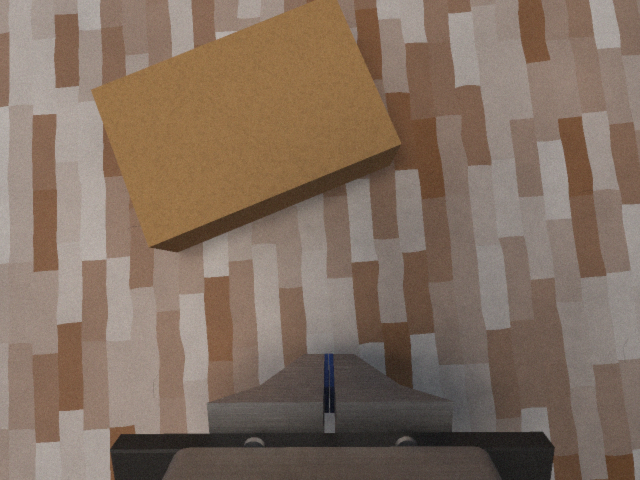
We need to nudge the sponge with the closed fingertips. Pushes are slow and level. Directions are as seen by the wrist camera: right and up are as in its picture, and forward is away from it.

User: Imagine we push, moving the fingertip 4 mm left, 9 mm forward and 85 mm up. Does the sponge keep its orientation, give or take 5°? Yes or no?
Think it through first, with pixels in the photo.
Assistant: The push goes from (328, 365) to (319, 128).
In the photo, it goes mostly up.
The center of mass is at (250, 130). Projected to the push's height, it's at (248, 125).
The push's line passes right of the center of mass.
Pushing up, right of the center of mass, turns it counterclockwise.
Answer: No
